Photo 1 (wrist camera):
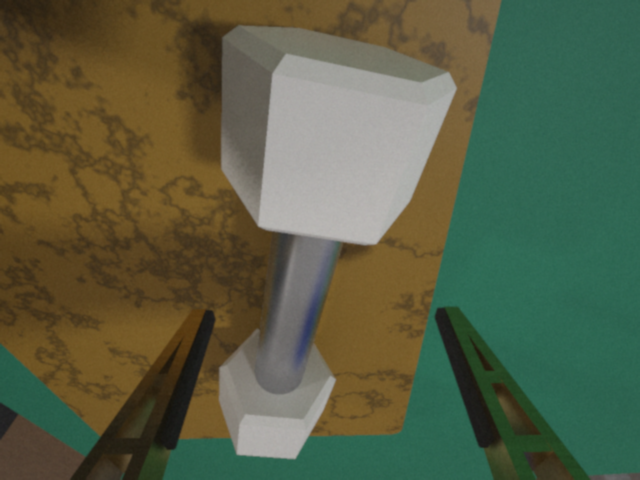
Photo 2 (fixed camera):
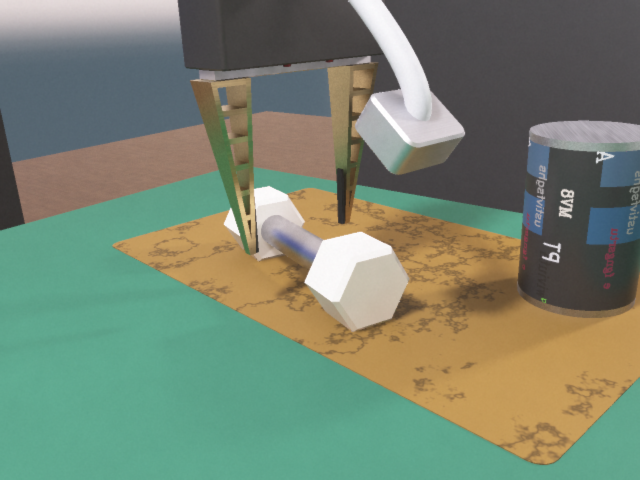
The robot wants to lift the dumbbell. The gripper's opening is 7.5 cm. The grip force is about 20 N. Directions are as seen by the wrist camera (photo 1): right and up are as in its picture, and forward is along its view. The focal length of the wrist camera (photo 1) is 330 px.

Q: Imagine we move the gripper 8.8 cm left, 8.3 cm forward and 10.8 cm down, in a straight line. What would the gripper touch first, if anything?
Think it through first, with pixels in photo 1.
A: Path of the gripper's tip: (324, 312) to (173, 463)
Height above the table: 4.0 cm to 4.0 cm
After 7.6 cm, a finger hits the dumbbell at (315, 407).
Answer: The dumbbell

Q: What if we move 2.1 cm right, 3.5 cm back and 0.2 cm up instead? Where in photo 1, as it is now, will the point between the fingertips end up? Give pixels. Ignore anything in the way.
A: (417, 336)
